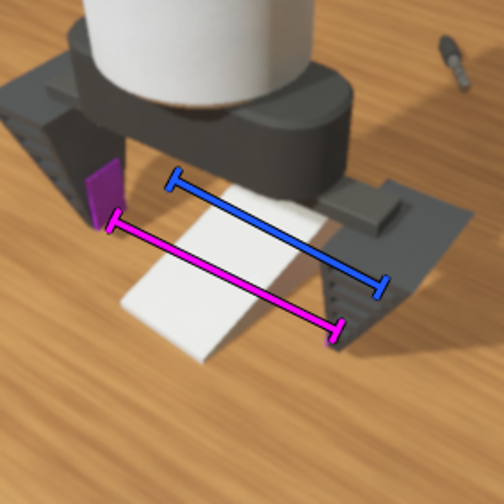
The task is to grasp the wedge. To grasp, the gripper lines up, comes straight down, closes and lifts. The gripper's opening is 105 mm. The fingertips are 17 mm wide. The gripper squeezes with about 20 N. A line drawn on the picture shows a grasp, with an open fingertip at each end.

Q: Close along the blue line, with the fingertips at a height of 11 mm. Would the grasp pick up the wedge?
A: Yes.
